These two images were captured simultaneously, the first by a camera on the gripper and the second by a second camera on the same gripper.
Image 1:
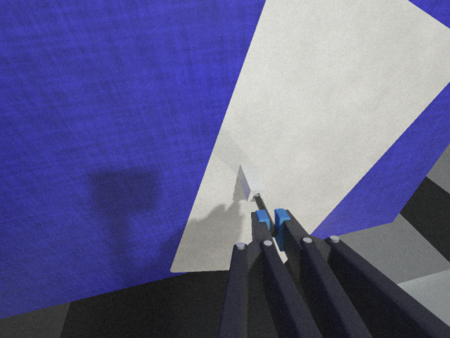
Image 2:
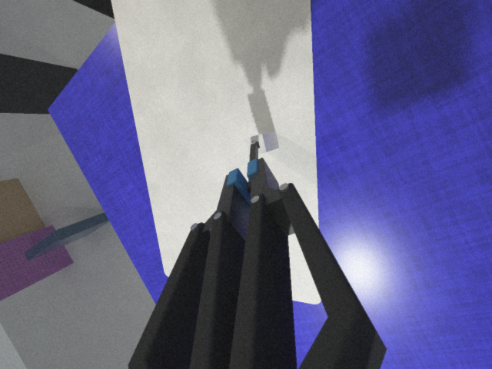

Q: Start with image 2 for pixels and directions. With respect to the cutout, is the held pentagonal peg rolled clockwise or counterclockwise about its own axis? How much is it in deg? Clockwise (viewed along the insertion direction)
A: Can't tell exactly from this view: somewhere between 3 degrees clockwise and 28 degrees counterclockwise. I'd look again from closer, or from another side.
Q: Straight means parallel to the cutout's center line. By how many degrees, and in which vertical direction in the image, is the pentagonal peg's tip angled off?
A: 24° up
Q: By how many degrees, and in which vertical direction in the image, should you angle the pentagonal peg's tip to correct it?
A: 24° down
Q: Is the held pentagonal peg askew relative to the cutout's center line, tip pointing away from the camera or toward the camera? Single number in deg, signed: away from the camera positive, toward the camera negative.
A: 15
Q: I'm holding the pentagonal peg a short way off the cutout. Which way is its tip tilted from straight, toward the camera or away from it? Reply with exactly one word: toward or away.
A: away
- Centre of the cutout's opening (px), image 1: [256, 196]
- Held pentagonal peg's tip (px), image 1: [258, 198]
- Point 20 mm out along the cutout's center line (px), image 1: [263, 211]
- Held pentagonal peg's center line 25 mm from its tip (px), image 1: [262, 209]
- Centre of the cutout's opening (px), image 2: [255, 145]
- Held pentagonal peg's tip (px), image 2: [253, 146]
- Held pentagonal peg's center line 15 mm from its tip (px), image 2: [253, 154]
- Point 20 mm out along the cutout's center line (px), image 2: [246, 147]
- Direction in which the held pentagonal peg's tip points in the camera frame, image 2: [0.02, -0.56, 0.83]
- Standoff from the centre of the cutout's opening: 4.6 mm
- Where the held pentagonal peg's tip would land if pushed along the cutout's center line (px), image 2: [255, 146]
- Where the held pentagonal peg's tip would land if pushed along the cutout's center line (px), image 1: [256, 195]
